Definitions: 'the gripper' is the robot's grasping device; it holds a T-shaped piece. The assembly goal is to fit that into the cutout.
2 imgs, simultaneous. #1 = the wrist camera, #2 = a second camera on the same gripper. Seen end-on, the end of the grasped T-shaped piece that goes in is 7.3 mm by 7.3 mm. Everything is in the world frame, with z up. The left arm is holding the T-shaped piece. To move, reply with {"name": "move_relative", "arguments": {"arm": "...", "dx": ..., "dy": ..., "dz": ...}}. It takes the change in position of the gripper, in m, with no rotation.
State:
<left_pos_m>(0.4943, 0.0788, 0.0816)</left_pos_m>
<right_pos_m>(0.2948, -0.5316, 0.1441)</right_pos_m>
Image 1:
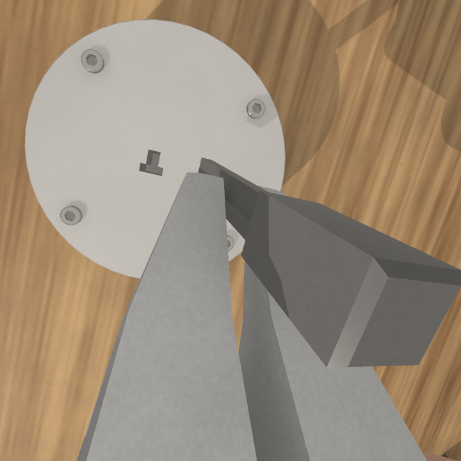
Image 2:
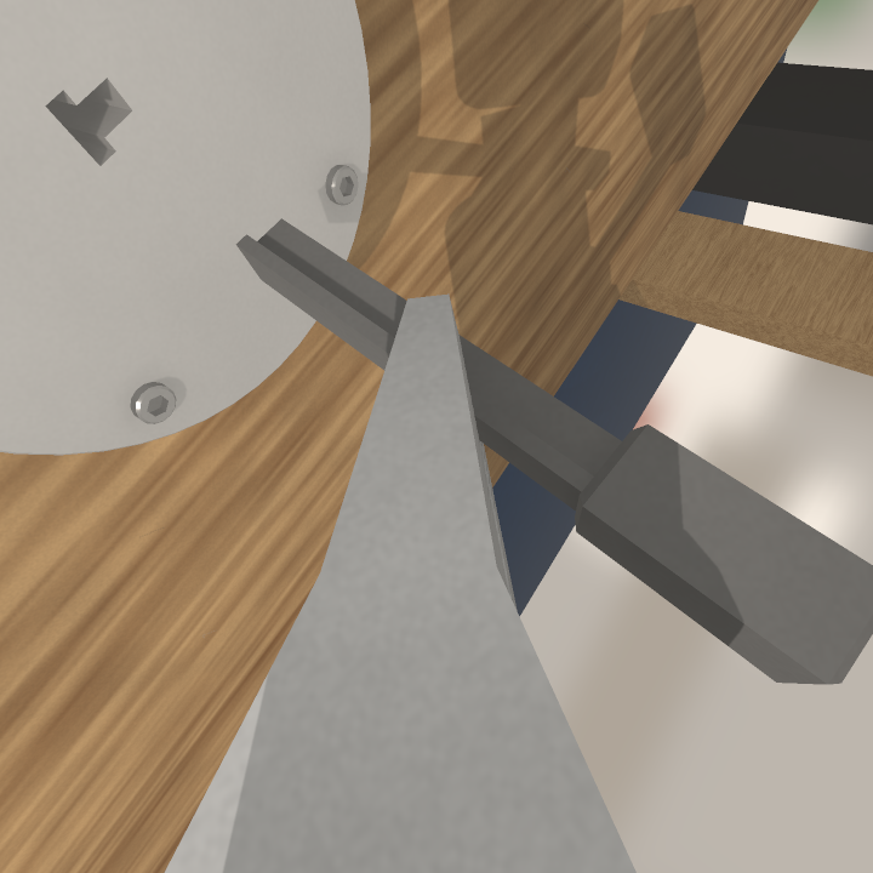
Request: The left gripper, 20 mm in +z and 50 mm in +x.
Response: {"name": "move_relative", "arguments": {"arm": "left", "dx": 0.0500, "dy": 0.0000, "dz": 0.0200}}
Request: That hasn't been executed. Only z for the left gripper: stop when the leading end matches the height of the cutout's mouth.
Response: {"name": "move_relative", "arguments": {"arm": "left", "dx": 0.0000, "dy": 0.0000, "dz": -0.0182}}
